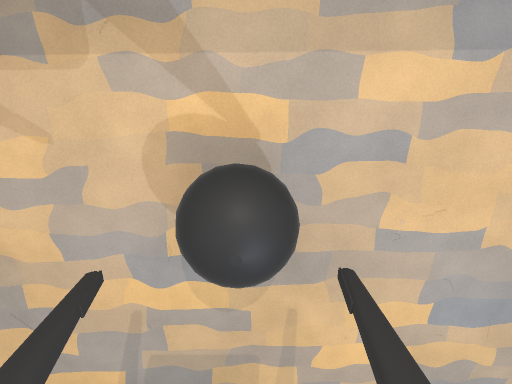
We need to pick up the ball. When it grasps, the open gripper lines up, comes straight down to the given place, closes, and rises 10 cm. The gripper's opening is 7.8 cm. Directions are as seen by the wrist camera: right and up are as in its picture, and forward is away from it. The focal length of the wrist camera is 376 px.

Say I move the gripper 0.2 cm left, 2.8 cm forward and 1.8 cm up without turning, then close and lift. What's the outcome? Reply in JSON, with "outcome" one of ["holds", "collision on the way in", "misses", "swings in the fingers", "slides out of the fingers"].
{"outcome": "holds"}

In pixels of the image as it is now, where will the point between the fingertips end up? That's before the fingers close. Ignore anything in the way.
(223, 215)

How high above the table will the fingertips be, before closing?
2.8 cm
